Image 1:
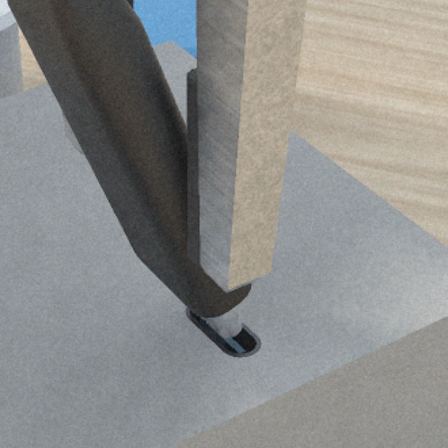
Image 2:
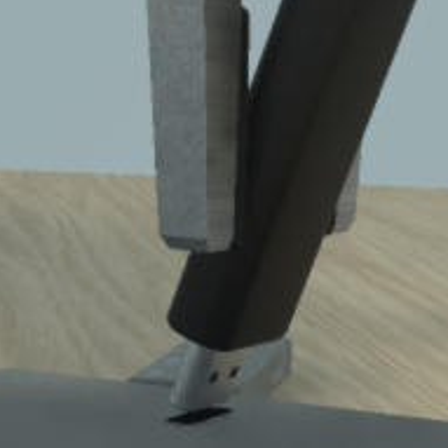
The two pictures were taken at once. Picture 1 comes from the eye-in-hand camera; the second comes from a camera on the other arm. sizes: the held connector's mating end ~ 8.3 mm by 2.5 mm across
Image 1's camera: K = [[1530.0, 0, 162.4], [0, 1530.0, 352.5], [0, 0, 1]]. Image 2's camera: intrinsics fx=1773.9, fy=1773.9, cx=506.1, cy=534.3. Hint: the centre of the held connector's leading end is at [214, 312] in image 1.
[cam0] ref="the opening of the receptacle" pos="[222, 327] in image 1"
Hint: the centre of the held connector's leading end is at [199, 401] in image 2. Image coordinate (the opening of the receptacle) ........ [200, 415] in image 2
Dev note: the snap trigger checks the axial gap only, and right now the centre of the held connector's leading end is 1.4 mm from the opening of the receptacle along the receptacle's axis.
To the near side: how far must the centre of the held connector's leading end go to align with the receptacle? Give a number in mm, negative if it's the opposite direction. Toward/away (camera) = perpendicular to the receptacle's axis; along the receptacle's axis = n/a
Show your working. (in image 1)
Image 1: tip at [214, 312], receptacle at [222, 327]
Image 2: tip at [199, 401], receptacle at [200, 415]
Let g be the gap along the axis, d the offset away from image 1's camera, and s the offset to the right in image 1
s ≈ -0.9 mm
In image 1 it looks 1.5 mm out along the axis: 0.76 g + 0.64 d = 1.5
In image 2 it looks 1.2 mm out along the axis: 0.98 g - 0.09 d + 0.17 s = 1.2
Solving: g = 1.4 mm, d = 0.6 mm
Final answer: 0.6
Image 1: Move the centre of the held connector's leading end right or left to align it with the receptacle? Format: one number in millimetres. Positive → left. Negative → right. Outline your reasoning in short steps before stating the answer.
Tip at [214, 312], receptacle at [222, 327]
Gap along the axis ≈ 1.4 mm
Pushed straight in, it lands at [213, 323]
Its miss has a component of 8.9 px left
Scale that way ≈ 10.26 px/mm
Offset = 8.9 / 10.26 = 0.9 mm
Final answer: -0.9
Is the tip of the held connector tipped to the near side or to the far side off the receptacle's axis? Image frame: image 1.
Far side
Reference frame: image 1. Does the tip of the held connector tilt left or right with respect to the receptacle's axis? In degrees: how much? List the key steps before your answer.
Tip at [214, 312]
30 mm back along its center line: [111, 95]
If it were straight, that would be at [216, 37]
The difference has a component of 102.6 px left
At about 12.02 px/mm, that's 102.6 / 12.02 = 8.5 mm
Its top leans asin(8.5 / 30) = 16° that way, so its tip points right
Final answer: 16 degrees right
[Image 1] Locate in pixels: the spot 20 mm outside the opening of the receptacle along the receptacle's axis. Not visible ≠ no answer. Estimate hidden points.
[225, 155]
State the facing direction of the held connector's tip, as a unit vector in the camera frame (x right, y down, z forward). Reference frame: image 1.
[0.31, 0.58, 0.76]
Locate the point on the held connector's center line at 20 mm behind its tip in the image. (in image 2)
[278, 192]
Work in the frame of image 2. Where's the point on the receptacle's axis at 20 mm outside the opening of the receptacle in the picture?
[204, 187]
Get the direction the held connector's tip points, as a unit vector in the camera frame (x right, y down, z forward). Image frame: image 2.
[-0.39, 0.86, 0.33]
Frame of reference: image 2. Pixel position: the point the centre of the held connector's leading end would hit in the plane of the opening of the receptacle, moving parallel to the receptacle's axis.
[199, 418]
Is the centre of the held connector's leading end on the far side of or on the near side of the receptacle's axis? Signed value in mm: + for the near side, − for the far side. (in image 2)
1.0
